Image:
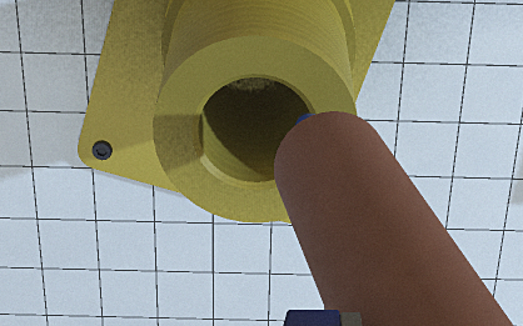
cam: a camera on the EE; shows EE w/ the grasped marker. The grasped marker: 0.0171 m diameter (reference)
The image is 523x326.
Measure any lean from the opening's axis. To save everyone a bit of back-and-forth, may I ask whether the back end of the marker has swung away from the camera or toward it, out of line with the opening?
Toward
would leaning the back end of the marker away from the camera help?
yes
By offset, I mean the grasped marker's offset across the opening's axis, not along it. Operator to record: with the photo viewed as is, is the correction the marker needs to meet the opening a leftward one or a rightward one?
Leftward
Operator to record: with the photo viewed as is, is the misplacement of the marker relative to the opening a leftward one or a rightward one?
Rightward
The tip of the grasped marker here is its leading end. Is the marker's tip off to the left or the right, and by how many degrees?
The left, 8.3°
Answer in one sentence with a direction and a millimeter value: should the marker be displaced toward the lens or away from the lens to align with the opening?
It should be displaced 3.9 mm away from the lens.
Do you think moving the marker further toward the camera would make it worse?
Yes
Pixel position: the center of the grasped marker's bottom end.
[303, 117]
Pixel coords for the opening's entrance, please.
[255, 133]
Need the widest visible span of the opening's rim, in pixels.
115 px
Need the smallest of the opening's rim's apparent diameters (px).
104 px
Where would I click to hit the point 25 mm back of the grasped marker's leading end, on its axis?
[332, 169]
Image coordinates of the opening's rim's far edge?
[256, 184]
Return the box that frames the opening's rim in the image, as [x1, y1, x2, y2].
[198, 80, 313, 184]
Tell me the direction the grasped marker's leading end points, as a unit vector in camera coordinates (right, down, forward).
[-0.14, -0.42, 0.89]
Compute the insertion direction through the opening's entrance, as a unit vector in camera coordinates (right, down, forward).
[0.00, -0.53, 0.85]
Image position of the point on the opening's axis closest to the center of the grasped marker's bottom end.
[255, 138]
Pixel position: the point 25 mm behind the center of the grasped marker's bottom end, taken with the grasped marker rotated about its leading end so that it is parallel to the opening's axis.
[307, 187]
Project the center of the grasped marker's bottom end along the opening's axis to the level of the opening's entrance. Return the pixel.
[303, 112]
